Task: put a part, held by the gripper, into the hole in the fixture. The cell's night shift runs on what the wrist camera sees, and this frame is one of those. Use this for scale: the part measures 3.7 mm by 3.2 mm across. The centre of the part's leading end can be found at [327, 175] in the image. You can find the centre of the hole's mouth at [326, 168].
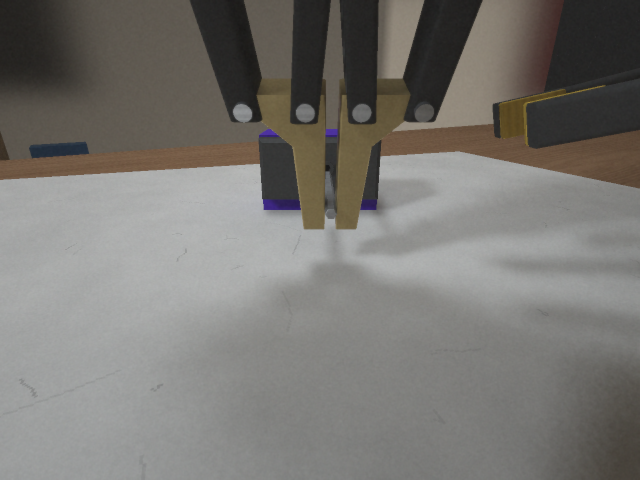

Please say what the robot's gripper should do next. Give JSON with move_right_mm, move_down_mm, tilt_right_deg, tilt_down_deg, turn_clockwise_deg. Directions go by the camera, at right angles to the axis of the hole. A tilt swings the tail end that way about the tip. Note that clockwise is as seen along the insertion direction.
{"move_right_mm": 0.0, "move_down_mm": 0.0, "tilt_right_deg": 0, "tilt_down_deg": 0, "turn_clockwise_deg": 0}

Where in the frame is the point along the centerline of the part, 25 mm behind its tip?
[328, 189]

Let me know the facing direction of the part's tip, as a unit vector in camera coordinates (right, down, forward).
[0.00, -0.38, 0.93]

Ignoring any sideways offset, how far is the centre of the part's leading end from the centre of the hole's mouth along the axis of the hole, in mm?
Can't tell exactly when looking along the axis: about 4 to 22 mm. A look from the side would settle it.

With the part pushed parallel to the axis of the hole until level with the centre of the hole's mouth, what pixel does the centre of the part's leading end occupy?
[326, 168]
